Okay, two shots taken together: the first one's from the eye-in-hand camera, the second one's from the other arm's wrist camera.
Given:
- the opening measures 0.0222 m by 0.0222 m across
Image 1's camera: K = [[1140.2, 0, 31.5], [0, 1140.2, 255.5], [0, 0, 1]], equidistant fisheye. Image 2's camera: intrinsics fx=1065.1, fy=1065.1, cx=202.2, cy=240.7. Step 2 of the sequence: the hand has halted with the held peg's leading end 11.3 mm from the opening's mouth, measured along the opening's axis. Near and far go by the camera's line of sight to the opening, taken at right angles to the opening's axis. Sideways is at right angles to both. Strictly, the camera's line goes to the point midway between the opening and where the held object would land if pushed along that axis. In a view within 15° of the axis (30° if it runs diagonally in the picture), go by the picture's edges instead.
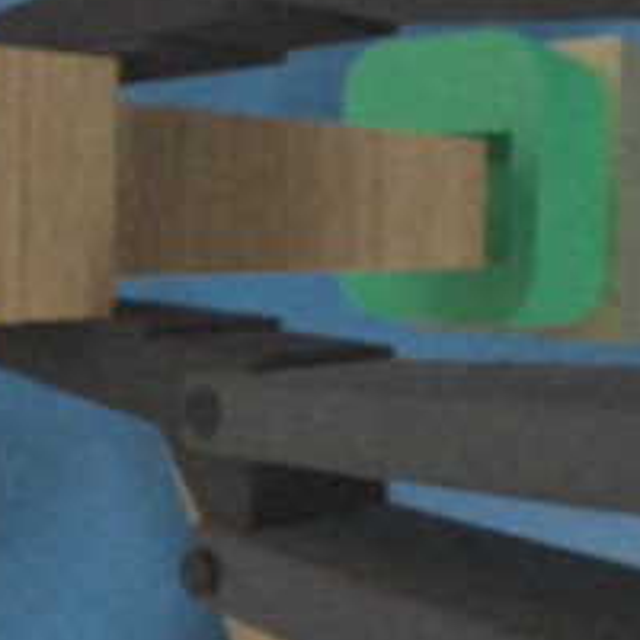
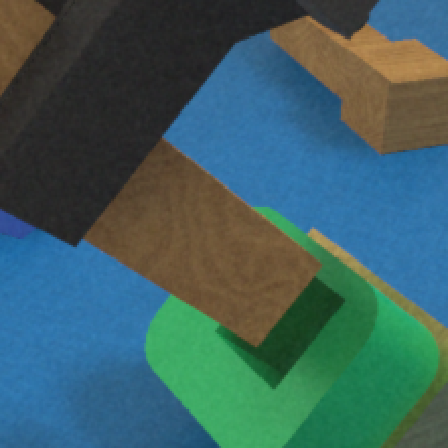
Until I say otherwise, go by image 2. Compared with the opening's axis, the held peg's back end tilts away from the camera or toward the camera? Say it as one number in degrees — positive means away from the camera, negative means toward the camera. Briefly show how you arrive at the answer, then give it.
Leading end at [263, 281]
30 mm back along its center line: [169, 215]
If it were straight, that would be at [164, 212]
The difference has a component of 5.1 px toward the camera
At about 3.75 px/mm, that's 5.1 / 3.75 = 1.4 mm
Its back end leans asin(1.4 / 30) = 3° that way, so its leading end points away from the camera
So: -3
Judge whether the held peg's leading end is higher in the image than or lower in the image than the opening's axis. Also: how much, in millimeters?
higher, 4.1 mm
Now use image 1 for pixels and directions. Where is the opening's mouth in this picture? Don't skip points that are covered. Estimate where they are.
[456, 197]
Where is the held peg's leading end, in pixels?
[437, 203]
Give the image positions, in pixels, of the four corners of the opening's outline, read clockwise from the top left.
[407, 135], [511, 130], [507, 265], [402, 261]
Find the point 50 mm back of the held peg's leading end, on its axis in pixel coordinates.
[213, 194]
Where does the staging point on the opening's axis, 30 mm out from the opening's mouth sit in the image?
[344, 183]
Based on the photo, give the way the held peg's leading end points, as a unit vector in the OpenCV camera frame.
[0.83, -0.01, 0.56]
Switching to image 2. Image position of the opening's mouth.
[277, 316]
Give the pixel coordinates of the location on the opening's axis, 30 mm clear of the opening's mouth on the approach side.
[185, 254]
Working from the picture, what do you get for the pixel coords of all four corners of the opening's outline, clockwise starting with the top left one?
[280, 247], [345, 300], [273, 390], [214, 331]
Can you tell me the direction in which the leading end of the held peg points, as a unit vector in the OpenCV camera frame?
[0.58, 0.40, 0.71]
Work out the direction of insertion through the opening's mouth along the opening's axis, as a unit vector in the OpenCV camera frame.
[0.60, 0.42, 0.68]
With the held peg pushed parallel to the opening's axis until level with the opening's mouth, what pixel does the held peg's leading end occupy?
[295, 304]
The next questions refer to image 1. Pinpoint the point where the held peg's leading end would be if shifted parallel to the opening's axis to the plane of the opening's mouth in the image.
[476, 207]
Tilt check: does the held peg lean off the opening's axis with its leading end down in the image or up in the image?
up
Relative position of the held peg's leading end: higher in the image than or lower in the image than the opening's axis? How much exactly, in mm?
lower, 1.2 mm
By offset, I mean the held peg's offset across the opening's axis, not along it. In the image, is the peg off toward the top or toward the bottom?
Bottom
